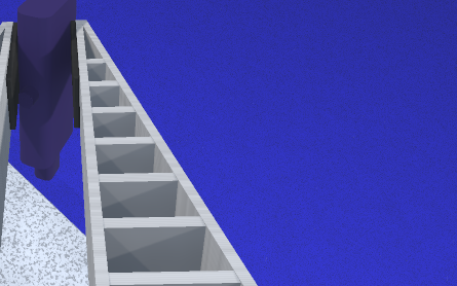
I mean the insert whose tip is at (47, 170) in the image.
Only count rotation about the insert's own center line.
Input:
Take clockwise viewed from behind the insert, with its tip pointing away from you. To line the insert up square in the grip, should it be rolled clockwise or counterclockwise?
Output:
counterclockwise
